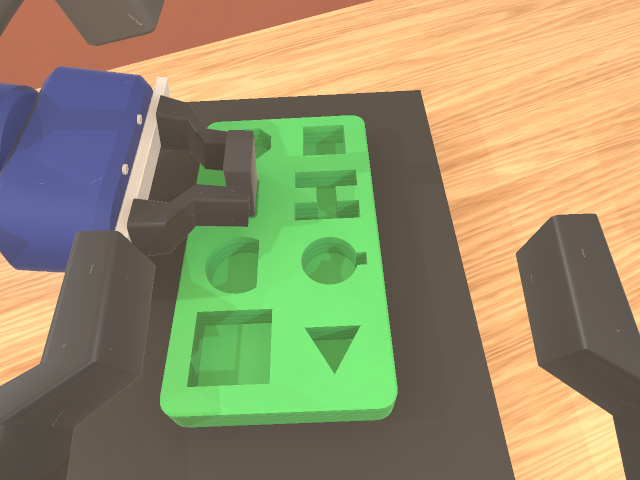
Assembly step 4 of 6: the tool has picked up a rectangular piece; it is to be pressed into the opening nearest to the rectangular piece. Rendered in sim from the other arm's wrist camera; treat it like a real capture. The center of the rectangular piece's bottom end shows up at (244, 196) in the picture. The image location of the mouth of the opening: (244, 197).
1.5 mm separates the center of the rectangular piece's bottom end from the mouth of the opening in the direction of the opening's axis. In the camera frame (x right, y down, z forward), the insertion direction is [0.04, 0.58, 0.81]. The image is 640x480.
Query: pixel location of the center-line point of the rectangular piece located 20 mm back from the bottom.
(241, 172)
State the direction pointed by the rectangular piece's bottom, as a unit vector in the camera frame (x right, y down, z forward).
[-0.07, 0.54, 0.84]
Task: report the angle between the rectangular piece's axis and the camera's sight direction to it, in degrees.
38.0
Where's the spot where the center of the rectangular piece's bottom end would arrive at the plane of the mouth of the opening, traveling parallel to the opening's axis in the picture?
(244, 197)
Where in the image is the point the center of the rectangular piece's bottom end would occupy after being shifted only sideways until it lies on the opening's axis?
(244, 196)
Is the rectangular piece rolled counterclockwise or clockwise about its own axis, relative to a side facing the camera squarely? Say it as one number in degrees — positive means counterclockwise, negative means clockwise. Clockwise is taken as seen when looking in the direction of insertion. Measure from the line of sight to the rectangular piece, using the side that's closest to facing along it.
-9.1
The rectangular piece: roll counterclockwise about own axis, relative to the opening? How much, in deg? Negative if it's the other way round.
-0.5
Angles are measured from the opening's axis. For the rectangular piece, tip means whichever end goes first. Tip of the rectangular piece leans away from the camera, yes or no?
Yes
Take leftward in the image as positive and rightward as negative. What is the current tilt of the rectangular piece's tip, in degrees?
5.0°
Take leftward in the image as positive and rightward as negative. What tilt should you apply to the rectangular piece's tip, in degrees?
-5.0°
